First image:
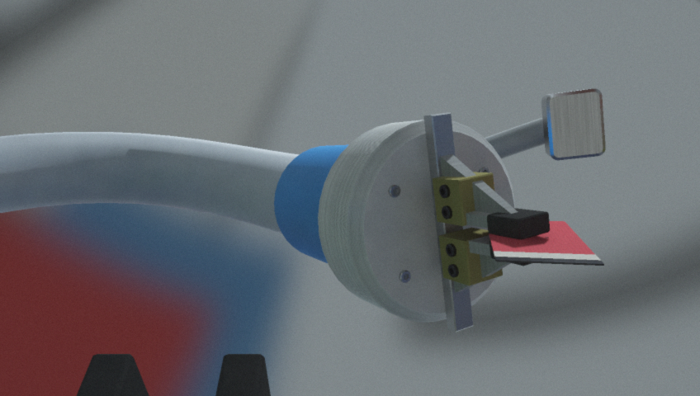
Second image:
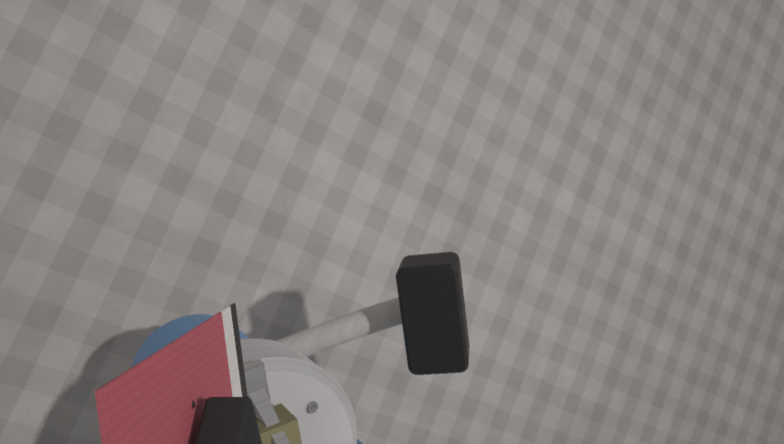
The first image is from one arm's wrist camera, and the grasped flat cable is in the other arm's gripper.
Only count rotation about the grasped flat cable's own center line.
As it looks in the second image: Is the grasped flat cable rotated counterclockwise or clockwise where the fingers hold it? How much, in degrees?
7° counterclockwise
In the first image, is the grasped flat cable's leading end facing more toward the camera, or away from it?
Toward
